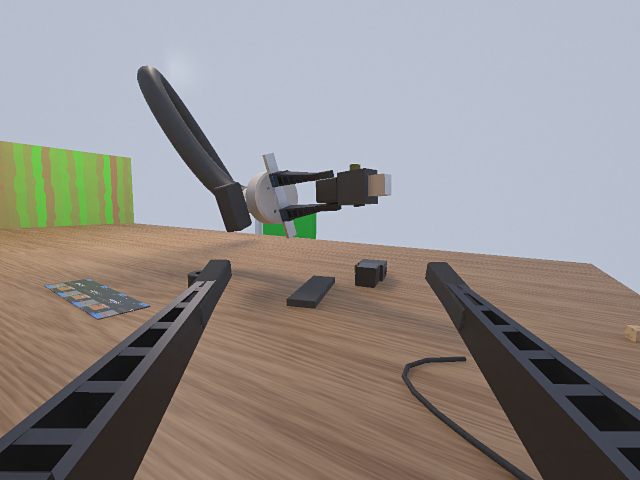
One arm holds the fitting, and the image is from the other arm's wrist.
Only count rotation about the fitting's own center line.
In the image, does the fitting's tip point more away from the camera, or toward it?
toward
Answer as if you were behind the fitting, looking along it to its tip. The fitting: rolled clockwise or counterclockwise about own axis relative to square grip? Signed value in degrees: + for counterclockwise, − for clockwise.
+18
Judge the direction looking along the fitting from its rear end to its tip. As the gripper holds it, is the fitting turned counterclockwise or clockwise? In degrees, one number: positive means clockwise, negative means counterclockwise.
-18
